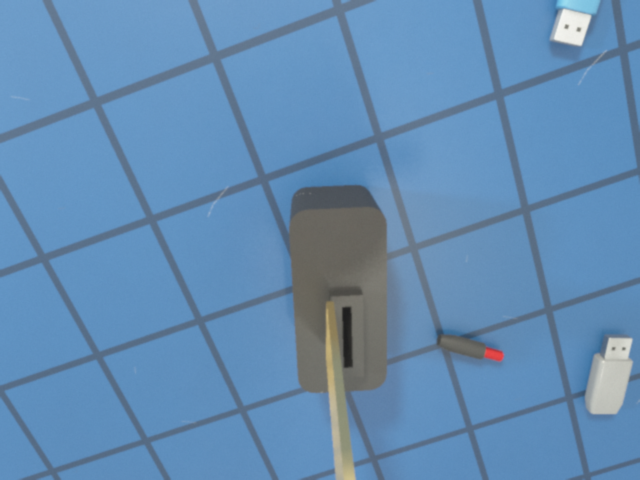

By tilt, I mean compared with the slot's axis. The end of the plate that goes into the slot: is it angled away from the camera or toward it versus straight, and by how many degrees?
Toward the camera, 6°
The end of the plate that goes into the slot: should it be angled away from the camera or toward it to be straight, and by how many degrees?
Away from the camera, 6°
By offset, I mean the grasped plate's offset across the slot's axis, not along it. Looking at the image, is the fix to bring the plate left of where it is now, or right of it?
The fix is to bring it right.
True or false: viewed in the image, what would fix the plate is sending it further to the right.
True
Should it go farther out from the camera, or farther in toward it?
Farther out from the camera, 6 mm.
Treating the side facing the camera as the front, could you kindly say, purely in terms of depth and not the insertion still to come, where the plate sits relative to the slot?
In front of it
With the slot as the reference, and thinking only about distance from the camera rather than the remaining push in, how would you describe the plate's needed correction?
Further from the camera
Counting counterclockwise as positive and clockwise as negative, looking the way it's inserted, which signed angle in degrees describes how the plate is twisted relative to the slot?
-2°
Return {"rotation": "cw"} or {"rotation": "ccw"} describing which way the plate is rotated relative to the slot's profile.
{"rotation": "cw"}
